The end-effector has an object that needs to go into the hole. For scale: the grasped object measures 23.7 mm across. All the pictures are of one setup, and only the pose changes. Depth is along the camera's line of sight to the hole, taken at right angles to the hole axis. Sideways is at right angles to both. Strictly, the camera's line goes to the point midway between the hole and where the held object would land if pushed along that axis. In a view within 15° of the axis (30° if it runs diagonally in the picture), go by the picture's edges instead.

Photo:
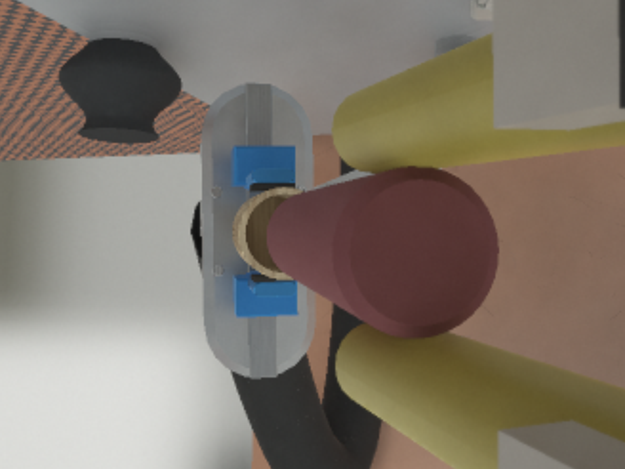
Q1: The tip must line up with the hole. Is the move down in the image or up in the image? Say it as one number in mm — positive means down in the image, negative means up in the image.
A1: 0.0

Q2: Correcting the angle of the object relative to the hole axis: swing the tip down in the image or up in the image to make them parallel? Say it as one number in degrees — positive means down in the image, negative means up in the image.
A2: 0
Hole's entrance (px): [285, 233]
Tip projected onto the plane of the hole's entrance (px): [286, 233]

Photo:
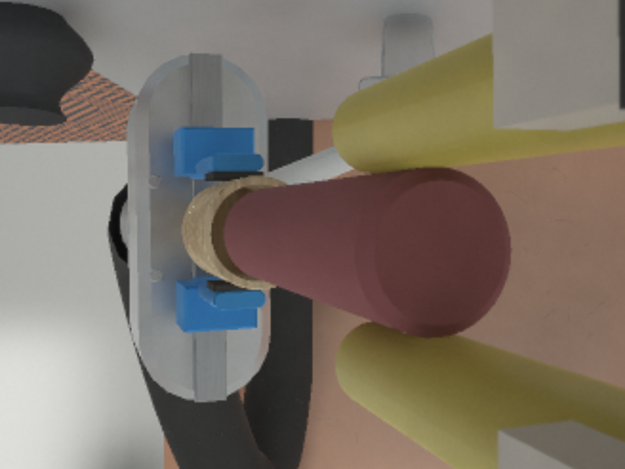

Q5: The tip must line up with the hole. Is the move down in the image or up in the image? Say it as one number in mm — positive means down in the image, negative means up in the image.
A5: 0.0

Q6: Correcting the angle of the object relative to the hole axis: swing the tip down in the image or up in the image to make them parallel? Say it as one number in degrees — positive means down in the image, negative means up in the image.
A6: 0
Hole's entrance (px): [260, 232]
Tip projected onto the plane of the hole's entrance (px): [260, 232]

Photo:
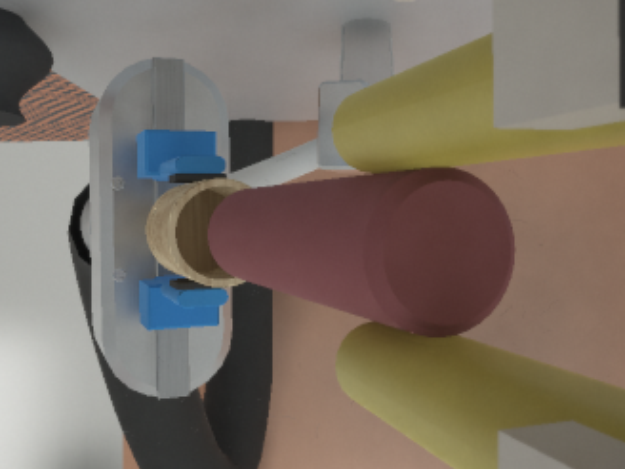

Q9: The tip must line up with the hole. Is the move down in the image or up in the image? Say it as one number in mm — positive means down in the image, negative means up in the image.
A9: 0.1

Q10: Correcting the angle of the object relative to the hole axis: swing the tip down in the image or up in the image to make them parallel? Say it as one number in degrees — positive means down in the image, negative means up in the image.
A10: 0
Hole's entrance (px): [223, 232]
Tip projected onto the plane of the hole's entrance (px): [232, 232]

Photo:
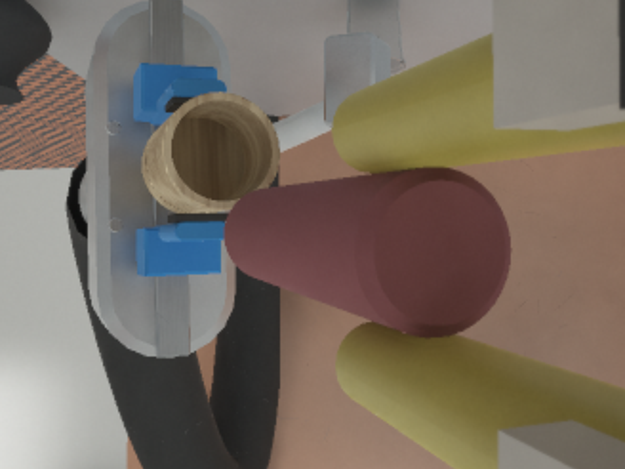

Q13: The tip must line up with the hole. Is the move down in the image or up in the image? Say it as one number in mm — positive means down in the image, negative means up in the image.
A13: -21.7

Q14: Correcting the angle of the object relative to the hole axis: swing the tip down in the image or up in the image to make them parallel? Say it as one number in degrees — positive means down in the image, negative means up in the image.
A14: 2
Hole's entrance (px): [223, 150]
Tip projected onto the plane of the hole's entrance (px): [263, 234]

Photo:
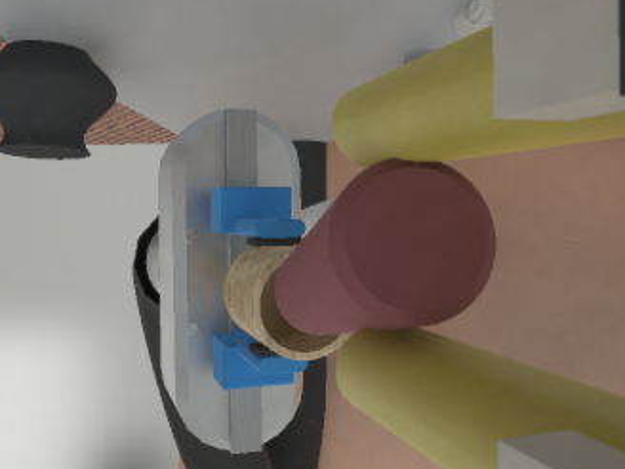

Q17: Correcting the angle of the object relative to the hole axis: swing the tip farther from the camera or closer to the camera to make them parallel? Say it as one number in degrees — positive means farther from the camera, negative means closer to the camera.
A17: -12
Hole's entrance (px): [307, 304]
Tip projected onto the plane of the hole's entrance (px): [307, 286]

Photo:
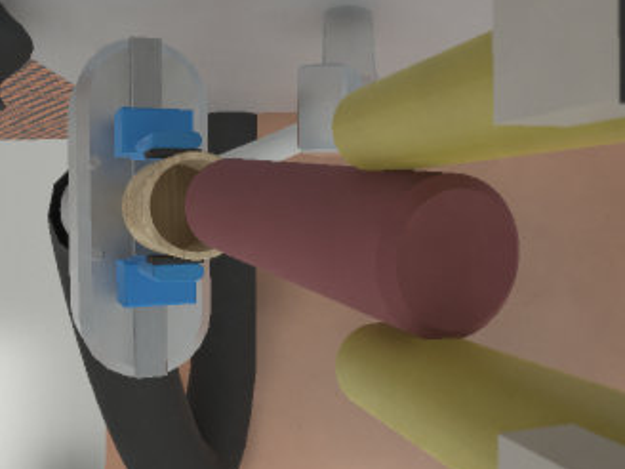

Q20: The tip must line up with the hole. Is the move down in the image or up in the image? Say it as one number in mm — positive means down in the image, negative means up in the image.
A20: 0.0

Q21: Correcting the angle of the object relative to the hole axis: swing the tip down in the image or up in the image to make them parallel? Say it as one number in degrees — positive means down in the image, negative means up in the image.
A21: 5
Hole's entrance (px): [197, 205]
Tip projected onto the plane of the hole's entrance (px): [206, 205]
